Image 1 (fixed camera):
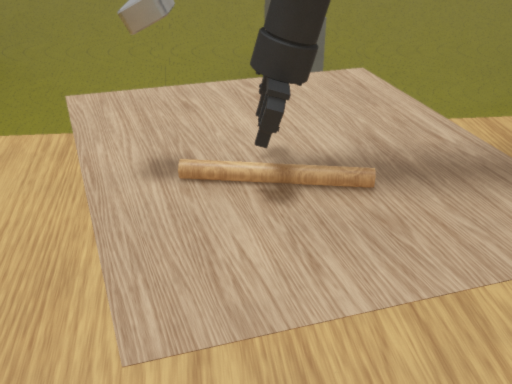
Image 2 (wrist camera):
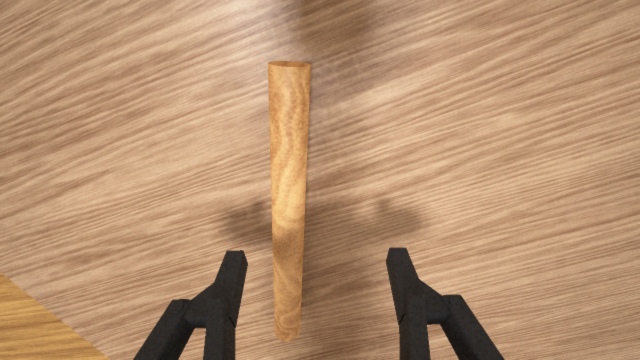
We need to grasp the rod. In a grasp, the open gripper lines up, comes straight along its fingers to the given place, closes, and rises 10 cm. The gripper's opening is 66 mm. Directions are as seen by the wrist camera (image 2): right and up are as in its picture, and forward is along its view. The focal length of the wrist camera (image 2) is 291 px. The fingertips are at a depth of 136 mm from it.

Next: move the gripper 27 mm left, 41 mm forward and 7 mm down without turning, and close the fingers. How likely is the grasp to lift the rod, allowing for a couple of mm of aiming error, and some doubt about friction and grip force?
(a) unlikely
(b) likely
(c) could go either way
c

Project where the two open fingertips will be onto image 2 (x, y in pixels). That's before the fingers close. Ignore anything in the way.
(219, 250) and (327, 248)
